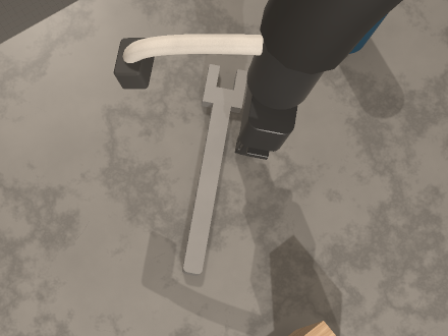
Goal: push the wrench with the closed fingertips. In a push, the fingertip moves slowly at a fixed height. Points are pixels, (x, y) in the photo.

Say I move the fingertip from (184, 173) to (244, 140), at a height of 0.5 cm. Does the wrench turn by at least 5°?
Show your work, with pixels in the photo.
In the photo, it goes mostly right.
The center of mass is at (211, 159).
The push's line passes through the center of mass.
Pushing right, through the center of mass, slides it with almost no turn.
Answer: No
